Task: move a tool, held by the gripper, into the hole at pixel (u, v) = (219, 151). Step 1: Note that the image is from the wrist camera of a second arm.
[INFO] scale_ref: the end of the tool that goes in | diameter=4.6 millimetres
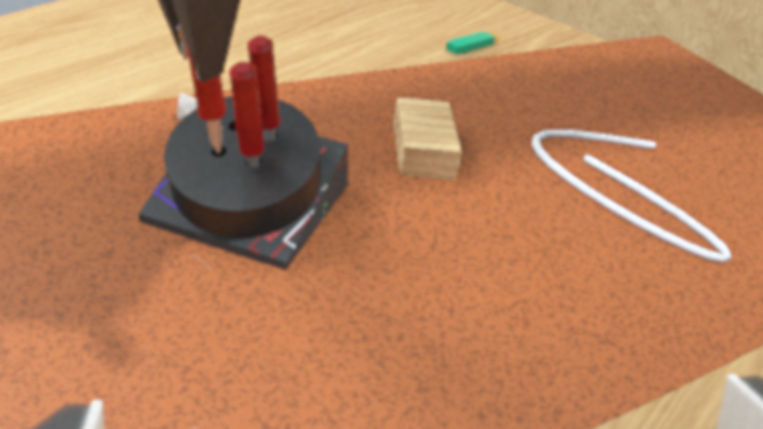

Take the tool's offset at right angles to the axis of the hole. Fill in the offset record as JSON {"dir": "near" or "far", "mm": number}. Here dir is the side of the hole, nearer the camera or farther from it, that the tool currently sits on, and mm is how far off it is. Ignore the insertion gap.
{"dir": "near", "mm": 23.1}
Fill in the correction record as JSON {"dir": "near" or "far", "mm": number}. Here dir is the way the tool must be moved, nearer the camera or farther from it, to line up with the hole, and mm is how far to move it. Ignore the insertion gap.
{"dir": "far", "mm": 23.1}
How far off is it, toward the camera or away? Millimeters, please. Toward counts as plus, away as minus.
+23.1 mm
